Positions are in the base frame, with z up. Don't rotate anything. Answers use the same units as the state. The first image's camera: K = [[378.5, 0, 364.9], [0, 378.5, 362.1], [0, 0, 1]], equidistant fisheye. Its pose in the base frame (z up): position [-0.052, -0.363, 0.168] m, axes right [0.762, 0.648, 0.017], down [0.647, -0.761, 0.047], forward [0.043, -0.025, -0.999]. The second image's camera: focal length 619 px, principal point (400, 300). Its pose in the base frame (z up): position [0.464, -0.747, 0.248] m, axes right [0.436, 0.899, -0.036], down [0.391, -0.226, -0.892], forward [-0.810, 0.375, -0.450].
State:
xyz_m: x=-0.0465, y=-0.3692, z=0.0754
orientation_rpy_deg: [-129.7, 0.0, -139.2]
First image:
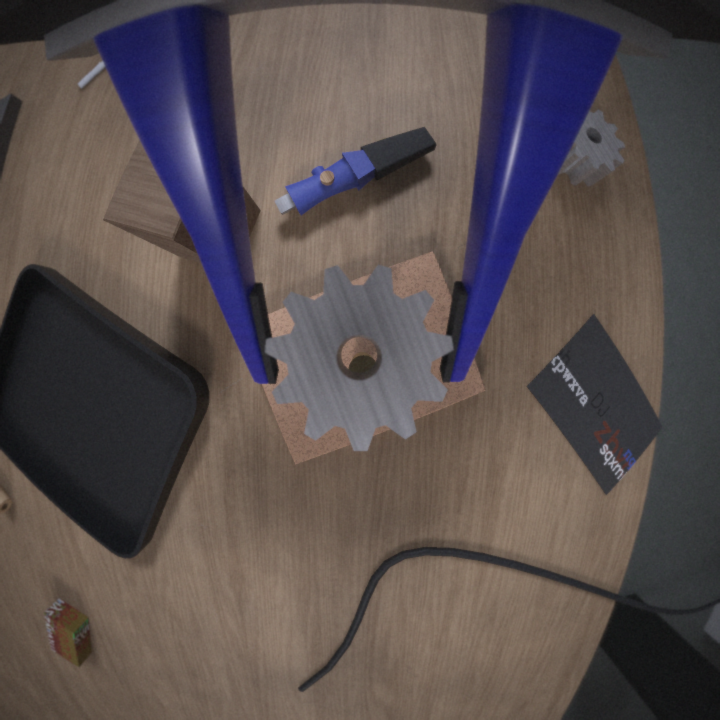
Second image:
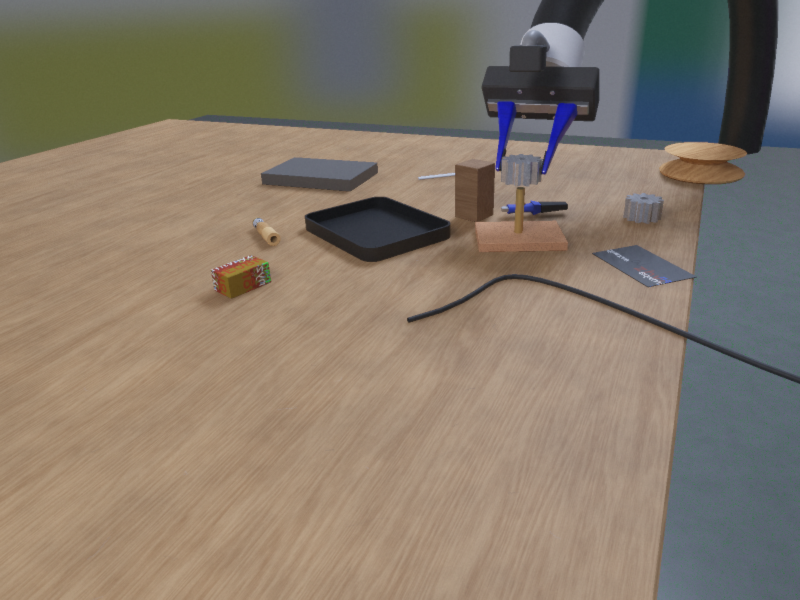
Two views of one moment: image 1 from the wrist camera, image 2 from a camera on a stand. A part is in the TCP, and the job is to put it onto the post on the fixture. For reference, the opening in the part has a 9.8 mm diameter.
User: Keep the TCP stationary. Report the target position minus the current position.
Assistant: x=0.0000, y=0.0000, z=0.0000
